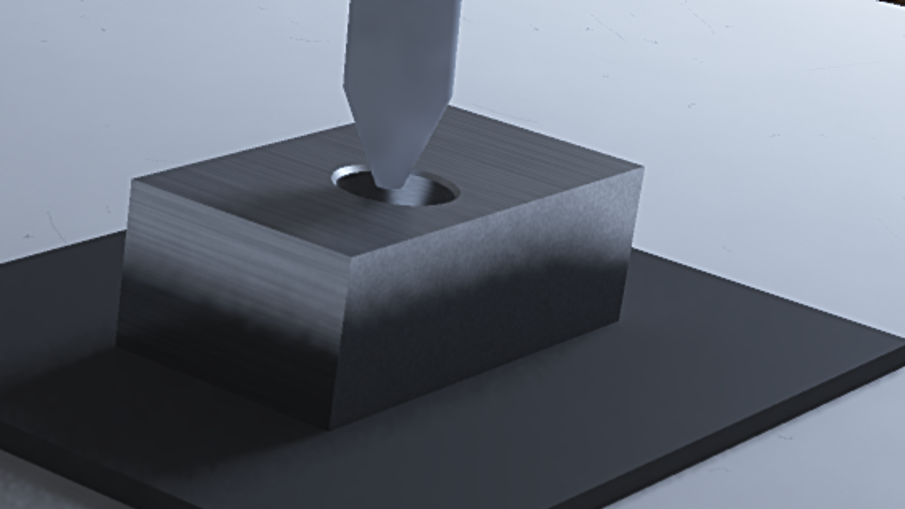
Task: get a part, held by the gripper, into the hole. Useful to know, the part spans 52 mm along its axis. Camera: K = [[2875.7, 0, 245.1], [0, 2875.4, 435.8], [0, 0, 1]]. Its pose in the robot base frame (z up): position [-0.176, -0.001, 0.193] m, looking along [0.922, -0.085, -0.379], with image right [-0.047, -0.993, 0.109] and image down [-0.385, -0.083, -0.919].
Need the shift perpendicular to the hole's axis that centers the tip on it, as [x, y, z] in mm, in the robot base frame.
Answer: [1.3, -1.2, 0.0]

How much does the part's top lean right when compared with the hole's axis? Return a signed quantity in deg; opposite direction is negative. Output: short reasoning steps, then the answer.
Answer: Tip at [389, 185]
20 mm back along its center line: [400, 56]
If it were straight, that would be at [406, 57]
The difference has a component of 5.9 px left
At about 6.72 px/mm, that's 5.9 / 6.72 = 0.9 mm
Its top leans asin(0.9 / 20) = 3° that way, so its tip points right
So: -3

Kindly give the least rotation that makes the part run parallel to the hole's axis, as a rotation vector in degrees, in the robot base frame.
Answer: [3, 0, 0]

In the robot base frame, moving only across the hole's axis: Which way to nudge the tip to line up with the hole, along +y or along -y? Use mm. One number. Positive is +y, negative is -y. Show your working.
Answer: Move right ≈ 1.0 mm, along [-0.13, -0.99, 0.00]
Move to the far side ≈ 1.4 mm, along [0.99, -0.13, 0.00]
y: 1.0 × -0.99 + 1.4 × -0.13 = -1.2 mm
So: -1.2

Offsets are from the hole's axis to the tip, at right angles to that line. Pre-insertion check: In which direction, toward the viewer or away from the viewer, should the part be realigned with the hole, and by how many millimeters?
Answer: Away from the viewer, 1.4 mm

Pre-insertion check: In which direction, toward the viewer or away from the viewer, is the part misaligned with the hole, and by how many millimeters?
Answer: Toward the viewer, 1.4 mm

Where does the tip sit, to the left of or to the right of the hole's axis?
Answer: left

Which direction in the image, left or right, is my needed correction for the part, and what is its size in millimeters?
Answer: Right, 1.0 mm

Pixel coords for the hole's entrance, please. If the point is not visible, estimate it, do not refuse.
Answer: [395, 184]

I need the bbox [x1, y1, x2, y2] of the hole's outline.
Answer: [336, 166, 455, 204]

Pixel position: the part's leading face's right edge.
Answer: [402, 186]

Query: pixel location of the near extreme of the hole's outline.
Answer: [393, 202]

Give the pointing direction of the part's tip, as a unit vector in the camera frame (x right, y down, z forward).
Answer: [-0.07, 0.92, 0.38]

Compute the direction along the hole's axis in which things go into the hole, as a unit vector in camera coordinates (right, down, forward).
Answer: [-0.11, 0.92, 0.38]

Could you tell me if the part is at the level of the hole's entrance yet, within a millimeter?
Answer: yes

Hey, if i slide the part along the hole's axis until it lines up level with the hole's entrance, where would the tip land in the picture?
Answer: [389, 186]
